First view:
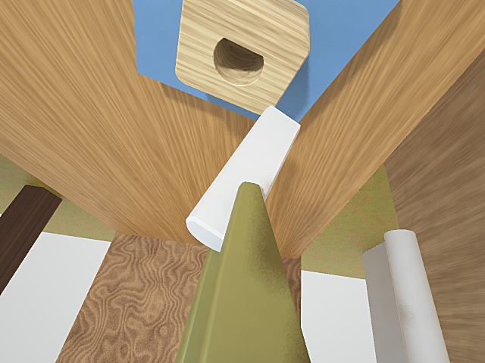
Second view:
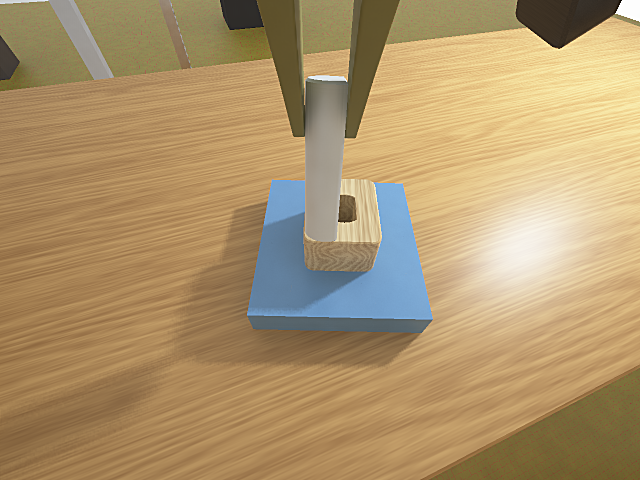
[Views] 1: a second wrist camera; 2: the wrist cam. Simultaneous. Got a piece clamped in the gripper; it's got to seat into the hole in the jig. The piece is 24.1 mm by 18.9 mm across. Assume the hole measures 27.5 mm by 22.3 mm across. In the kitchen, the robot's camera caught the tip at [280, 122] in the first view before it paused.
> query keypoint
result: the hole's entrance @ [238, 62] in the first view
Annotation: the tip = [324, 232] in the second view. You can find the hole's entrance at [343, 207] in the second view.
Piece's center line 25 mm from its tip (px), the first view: [265, 147]
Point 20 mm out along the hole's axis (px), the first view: [231, 85]
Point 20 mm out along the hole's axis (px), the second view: [346, 187]
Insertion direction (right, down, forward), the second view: [-0.03, 0.60, 0.80]
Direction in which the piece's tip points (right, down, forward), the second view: [-0.04, 0.82, 0.57]
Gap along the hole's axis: 14.7 mm
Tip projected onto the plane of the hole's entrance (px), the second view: [324, 246]
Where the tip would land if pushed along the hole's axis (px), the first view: [282, 106]
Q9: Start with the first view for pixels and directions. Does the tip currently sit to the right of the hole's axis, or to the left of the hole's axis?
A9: Right
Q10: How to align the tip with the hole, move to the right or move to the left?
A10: Left
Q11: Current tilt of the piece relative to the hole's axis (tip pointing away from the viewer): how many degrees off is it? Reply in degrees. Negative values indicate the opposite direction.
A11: 6
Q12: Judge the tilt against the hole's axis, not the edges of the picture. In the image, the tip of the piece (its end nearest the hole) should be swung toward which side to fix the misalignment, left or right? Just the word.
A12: left
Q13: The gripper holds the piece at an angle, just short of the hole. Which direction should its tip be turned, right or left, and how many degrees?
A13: Left, 17 degrees
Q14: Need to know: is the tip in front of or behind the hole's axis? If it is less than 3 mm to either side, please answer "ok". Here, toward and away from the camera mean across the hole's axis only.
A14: Behind
